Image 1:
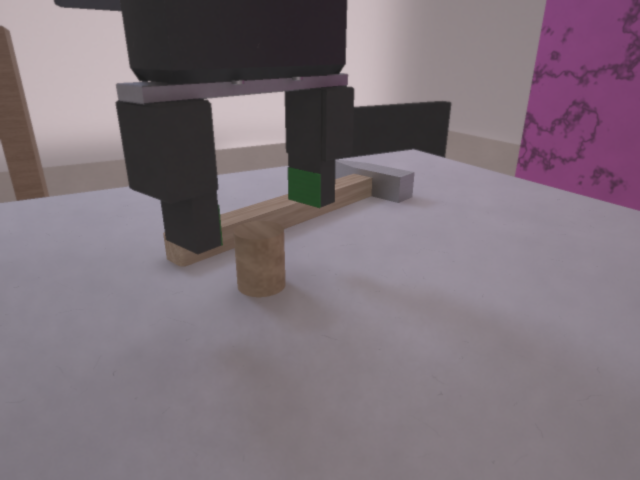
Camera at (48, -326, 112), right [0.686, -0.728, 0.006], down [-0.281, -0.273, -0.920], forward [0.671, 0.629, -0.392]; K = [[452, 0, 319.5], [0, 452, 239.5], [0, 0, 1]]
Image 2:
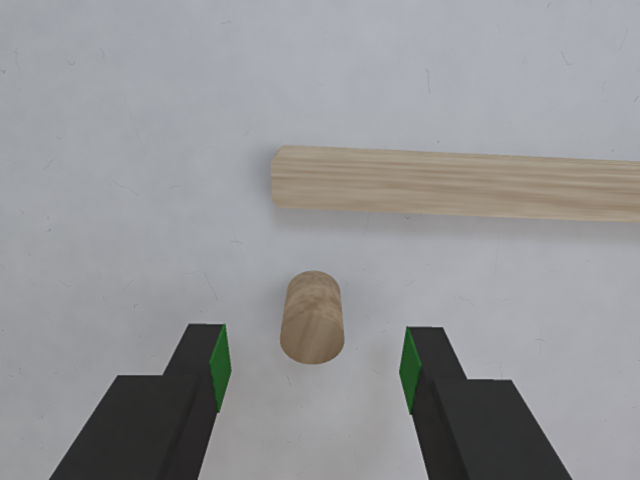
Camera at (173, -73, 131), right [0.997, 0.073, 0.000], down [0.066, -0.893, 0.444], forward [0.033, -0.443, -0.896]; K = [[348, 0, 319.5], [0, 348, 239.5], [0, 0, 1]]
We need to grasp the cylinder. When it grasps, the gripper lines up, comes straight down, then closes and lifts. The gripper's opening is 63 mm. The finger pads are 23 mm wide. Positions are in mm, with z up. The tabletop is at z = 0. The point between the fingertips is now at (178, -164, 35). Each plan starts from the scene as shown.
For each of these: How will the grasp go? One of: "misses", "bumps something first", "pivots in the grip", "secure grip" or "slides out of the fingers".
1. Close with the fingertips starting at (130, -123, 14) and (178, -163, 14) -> bumps something first
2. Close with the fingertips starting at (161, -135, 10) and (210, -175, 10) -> secure grip
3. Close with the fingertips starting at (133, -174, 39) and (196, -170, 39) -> misses
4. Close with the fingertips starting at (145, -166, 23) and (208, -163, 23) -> secure grip
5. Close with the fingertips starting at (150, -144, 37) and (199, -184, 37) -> misses
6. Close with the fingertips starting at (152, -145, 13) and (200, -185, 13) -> secure grip
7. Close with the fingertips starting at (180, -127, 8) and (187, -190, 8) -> bumps something first
